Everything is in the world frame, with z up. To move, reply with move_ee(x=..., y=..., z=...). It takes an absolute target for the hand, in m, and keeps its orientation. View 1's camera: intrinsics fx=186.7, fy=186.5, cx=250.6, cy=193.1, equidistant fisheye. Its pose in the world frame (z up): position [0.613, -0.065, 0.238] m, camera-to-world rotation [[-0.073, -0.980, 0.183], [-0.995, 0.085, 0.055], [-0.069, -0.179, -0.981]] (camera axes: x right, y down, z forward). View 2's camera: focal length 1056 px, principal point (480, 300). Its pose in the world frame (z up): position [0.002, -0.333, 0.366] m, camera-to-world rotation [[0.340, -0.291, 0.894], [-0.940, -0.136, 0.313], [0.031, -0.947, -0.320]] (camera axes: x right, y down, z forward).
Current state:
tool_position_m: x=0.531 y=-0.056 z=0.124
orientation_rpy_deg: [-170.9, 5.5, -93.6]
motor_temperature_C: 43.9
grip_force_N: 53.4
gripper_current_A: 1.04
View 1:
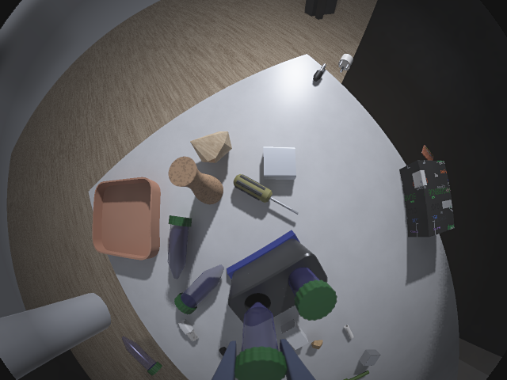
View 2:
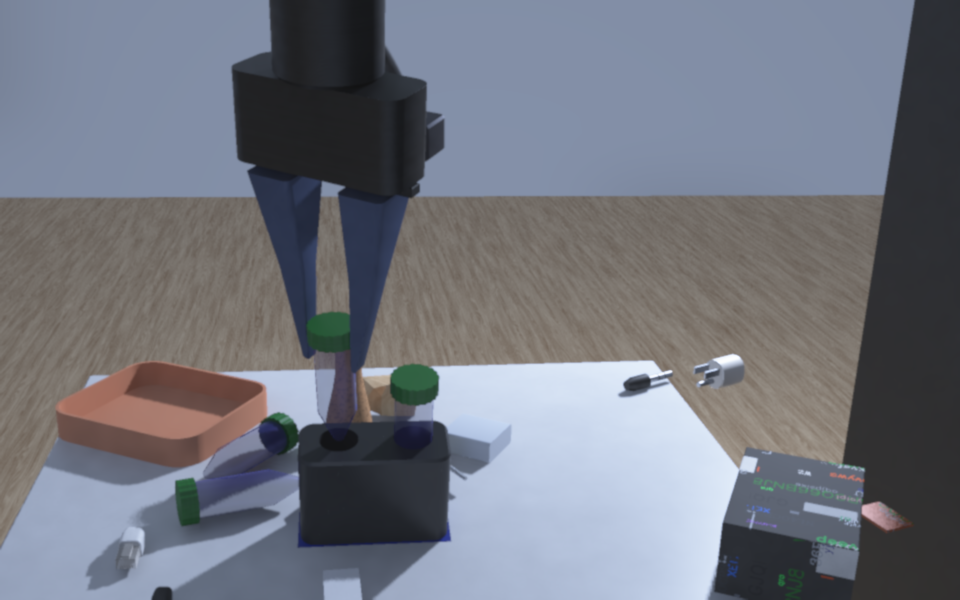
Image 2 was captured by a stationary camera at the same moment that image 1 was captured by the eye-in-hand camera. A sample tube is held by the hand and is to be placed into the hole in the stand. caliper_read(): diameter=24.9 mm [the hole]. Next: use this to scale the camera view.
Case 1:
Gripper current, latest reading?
1.04 A
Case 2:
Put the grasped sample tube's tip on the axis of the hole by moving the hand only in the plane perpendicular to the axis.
move_ee(x=0.531, y=-0.056, z=0.124)
